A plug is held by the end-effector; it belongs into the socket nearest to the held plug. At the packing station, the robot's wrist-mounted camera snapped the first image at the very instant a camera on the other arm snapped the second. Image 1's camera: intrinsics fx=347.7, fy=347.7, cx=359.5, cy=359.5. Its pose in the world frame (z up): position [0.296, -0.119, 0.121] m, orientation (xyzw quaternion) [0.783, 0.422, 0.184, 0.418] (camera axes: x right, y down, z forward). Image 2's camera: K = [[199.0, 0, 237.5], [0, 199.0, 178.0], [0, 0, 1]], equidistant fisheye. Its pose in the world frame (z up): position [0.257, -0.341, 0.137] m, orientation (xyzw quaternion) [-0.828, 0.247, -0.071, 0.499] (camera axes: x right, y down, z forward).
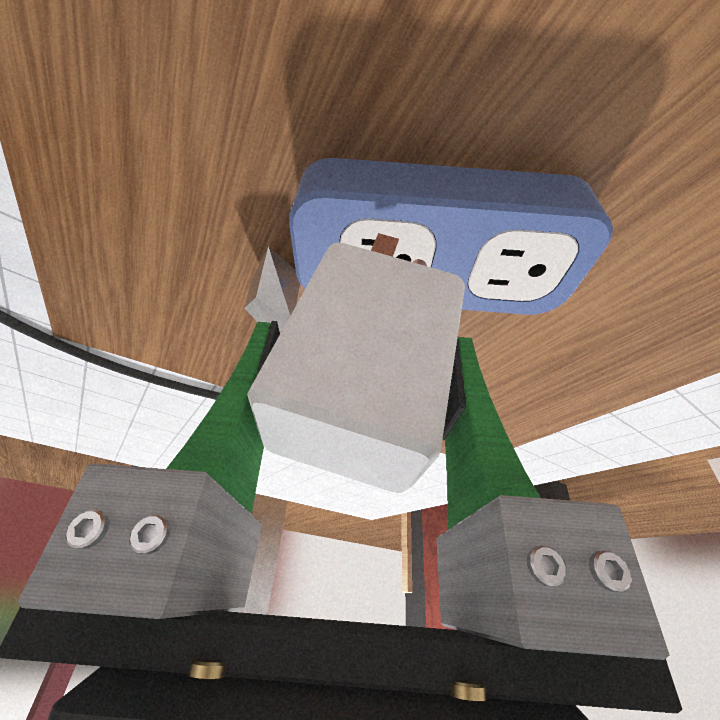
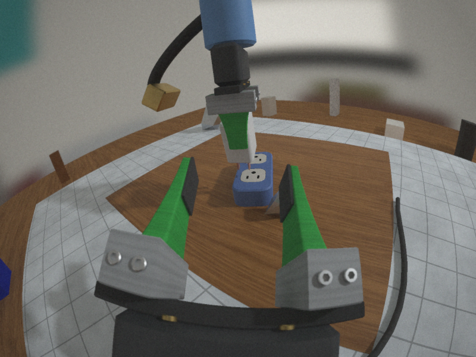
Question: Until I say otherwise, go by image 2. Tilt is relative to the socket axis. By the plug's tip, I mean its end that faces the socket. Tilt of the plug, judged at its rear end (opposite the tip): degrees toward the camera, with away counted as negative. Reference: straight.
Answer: 11.8°
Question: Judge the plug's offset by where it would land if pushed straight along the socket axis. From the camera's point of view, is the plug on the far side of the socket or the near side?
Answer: The far side
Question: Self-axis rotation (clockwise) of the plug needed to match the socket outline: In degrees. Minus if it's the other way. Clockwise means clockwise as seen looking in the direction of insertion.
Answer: -4.5
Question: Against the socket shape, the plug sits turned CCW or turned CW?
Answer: CW
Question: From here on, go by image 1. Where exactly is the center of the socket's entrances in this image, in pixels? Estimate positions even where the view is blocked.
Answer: (385, 259)
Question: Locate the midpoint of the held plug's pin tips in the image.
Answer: (400, 259)
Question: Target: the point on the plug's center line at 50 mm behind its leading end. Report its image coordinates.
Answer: (355, 395)
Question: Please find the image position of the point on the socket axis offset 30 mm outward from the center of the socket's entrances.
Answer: (383, 324)
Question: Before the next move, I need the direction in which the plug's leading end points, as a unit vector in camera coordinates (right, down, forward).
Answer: [0.27, -0.77, 0.58]
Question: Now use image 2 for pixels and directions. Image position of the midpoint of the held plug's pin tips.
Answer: (245, 165)
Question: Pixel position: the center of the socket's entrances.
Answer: (253, 174)
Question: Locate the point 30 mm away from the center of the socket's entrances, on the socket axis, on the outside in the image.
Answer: (250, 151)
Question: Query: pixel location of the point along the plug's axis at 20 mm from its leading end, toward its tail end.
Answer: (242, 151)
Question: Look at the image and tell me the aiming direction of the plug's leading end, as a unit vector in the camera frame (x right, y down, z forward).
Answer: [0.17, 0.74, 0.66]
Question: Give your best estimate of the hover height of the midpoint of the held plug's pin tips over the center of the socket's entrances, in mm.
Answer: 11 mm
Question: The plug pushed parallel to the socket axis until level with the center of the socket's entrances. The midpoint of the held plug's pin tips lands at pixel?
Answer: (246, 173)
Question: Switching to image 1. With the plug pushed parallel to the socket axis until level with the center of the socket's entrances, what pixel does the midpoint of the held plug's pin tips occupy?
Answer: (400, 237)
